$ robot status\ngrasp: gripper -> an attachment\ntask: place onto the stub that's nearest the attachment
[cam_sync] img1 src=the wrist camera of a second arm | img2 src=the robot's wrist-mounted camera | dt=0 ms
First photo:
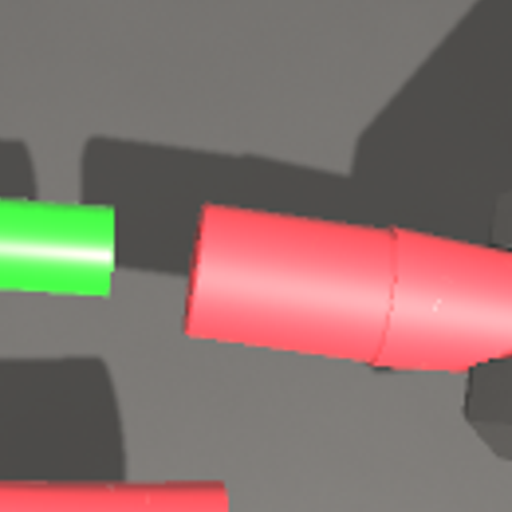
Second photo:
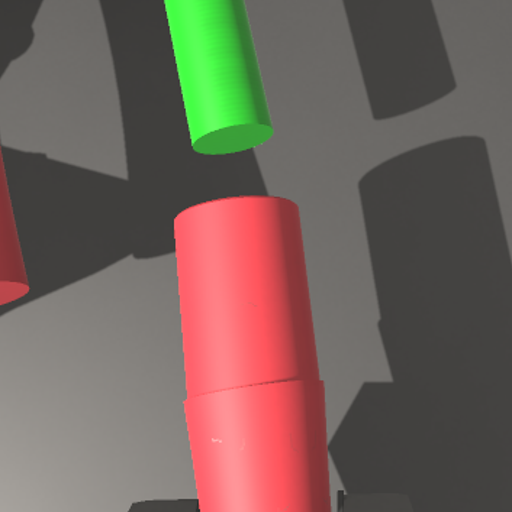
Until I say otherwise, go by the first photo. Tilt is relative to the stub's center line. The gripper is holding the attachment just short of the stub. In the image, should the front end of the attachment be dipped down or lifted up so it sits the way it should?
down
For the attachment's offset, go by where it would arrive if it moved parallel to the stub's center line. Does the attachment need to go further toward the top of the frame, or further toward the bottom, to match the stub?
Further toward the top
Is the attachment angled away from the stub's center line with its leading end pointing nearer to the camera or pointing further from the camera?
further
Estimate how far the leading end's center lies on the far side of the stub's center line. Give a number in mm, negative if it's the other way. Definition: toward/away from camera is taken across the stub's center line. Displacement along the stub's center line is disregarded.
-1
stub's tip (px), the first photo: (110, 251)
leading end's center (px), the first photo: (192, 268)
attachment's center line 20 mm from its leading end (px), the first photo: (370, 294)
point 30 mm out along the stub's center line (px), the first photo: (374, 270)
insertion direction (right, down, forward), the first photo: [-1.00, -0.07, -0.06]
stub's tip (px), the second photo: (233, 139)
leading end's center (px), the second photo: (236, 213)
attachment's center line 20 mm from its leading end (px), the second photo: (253, 382)
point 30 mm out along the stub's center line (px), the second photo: (284, 382)
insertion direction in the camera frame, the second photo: [-0.24, -0.92, 0.30]
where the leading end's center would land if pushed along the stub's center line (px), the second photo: (222, 142)
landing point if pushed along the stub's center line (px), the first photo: (109, 262)
